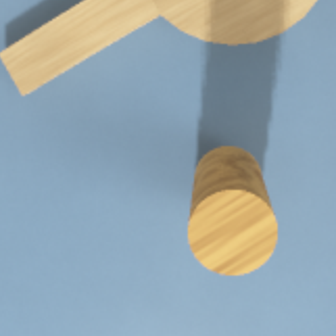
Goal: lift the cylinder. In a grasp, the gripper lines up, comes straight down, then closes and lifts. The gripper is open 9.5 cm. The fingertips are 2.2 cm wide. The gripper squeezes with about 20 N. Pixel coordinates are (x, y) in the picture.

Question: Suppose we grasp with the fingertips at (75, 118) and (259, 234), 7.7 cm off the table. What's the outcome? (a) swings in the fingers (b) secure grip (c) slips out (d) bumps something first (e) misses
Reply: d
